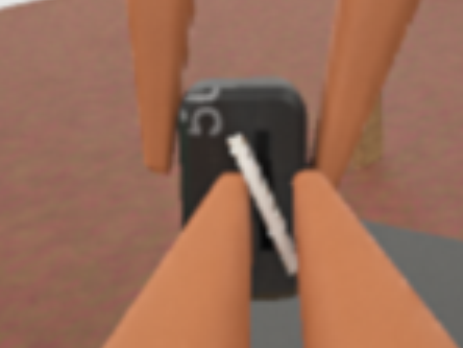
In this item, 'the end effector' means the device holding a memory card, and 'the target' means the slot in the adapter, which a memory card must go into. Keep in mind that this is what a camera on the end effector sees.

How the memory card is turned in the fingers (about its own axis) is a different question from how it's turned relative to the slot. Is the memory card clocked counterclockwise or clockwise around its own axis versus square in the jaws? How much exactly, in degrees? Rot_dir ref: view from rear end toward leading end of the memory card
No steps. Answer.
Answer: 23° counterclockwise
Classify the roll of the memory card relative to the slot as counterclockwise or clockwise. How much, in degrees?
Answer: 23° counterclockwise
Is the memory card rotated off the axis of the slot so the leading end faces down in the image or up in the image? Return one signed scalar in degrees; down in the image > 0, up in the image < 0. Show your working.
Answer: Leading end at [265, 196]
30 mm back along its center line: [264, 204]
If it were straight, that would be at [270, 241]
The difference has a component of 36.3 px up in the image
At about 5.92 px/mm, that's 36.3 / 5.92 = 6.1 mm
Its rear end leans asin(6.1 / 30) = 12° that way, so its leading end points down in the image
So: 12
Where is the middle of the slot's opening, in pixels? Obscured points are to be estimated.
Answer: [265, 192]
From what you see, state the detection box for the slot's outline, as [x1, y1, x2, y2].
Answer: [256, 131, 274, 253]
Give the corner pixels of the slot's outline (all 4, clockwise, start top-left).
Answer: [256, 131], [270, 131], [274, 252], [259, 253]
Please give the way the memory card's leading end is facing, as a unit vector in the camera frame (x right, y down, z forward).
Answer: [0.00, 0.05, 1.00]
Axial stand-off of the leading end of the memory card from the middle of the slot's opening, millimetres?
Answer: Unclear when looking along the axis: about 0 to 12 mm. A side view would settle it.
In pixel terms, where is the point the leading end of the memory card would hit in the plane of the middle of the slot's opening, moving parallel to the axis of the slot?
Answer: [265, 191]
